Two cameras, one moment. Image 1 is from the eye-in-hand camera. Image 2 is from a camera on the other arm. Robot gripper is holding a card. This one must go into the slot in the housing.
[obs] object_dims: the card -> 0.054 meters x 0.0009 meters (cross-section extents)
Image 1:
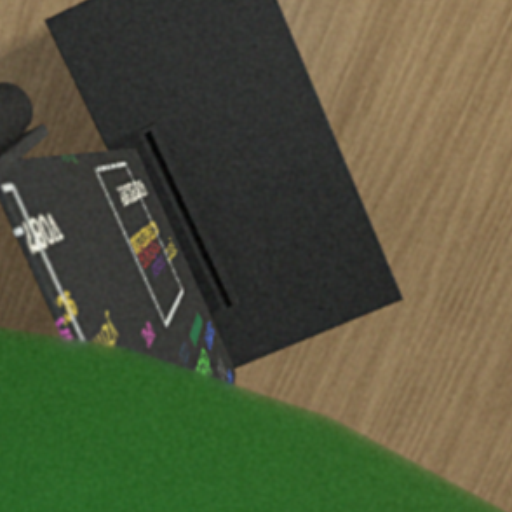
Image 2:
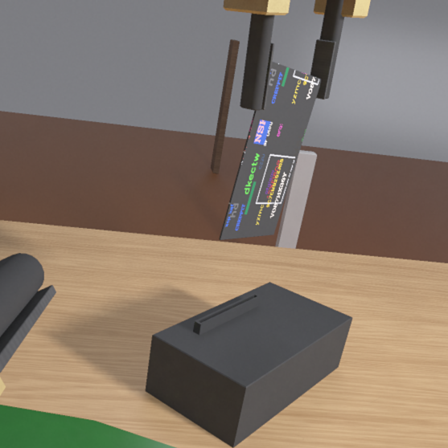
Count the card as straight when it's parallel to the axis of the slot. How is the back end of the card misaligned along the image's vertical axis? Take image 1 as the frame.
Tilted up
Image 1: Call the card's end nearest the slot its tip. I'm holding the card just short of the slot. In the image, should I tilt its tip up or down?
Up
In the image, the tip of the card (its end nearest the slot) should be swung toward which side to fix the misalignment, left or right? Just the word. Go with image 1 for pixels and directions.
left
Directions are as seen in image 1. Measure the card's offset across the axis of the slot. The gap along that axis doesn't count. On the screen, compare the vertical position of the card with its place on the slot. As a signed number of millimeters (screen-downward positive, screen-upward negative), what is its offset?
-2.5 mm
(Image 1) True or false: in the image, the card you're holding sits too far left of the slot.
False
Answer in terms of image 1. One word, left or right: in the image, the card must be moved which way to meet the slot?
left
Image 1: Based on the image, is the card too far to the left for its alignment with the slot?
No
